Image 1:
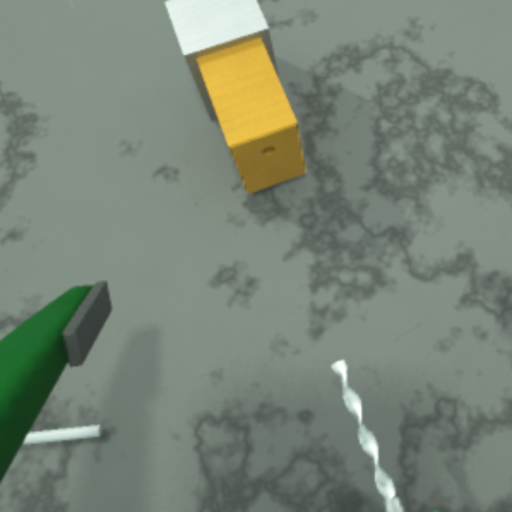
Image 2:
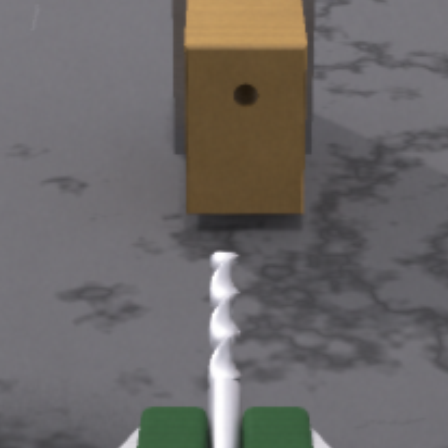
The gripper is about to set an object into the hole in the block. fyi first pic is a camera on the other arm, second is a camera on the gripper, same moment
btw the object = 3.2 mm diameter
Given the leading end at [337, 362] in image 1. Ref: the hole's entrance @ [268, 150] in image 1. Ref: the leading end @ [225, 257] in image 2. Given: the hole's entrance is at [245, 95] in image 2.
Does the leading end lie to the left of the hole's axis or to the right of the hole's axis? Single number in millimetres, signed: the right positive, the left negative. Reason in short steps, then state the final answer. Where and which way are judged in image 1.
Leading end at [337, 362], hole at [268, 150]
Gap along the axis ≈ 53.6 mm
Pushed straight in, it lands at [255, 149]
Its miss has a component of 11.6 px to the left
Scale that way ≈ 4.2 px/mm
Offset = 11.6 / 4.2 = 2.8 mm
Answer: -2.8
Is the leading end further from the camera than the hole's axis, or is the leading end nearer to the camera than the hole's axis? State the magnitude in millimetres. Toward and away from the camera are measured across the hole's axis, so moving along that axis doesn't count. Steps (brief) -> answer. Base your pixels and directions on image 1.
Image 1: leading end at [337, 362], hole at [268, 150]
Image 2: leading end at [225, 257], hole at [245, 95]
Let g be the gap along the axis, d the offset away from image 1's camera, and s the offset to the right in image 1
s ≈ -2.8 mm
In image 1 it looks 44.9 mm out along the axis: 0.87 g + 0.5 d + 0.01 s = 44.9
In image 2 it looks 17.3 mm out along the axis: 0.37 g + 0.93 d = 17.3
Solving: g = 53.1 mm, d = -2.5 mm
Answer: 2.5 mm nearer
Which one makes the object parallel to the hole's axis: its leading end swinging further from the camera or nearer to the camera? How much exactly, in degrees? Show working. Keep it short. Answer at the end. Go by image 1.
If it were straight, the object would be seen about 80° from end-on
It's seen about 80° from end-on
Its tail end leans 80 - 80 = 0°
Answer: 0°
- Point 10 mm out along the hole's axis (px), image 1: [281, 185]
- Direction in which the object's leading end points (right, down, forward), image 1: [-0.38, -0.82, 0.42]
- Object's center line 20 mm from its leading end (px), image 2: [225, 354]
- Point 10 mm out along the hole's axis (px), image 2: [246, 123]
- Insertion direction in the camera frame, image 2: [0.00, -0.40, 0.91]
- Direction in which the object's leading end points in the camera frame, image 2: [0.00, -0.40, 0.91]
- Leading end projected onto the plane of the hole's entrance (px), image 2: [225, 76]
